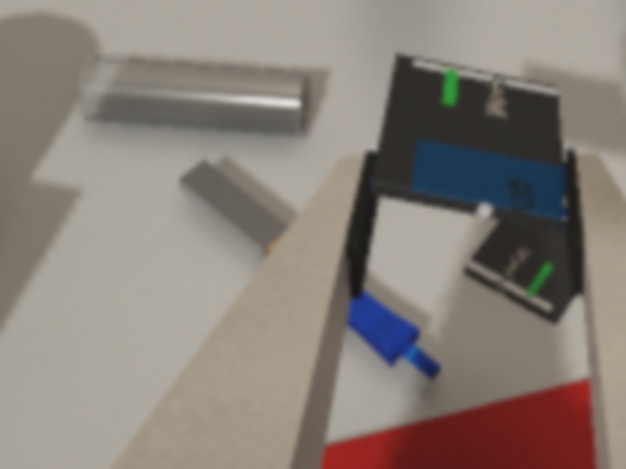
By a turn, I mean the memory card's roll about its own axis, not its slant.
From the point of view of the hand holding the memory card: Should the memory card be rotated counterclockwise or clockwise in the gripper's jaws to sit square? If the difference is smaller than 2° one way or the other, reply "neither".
counterclockwise
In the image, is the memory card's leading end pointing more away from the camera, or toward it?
away
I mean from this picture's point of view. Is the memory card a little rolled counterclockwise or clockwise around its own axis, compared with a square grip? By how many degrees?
clockwise, 14°
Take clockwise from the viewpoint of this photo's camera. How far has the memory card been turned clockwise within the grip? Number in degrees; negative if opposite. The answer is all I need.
14
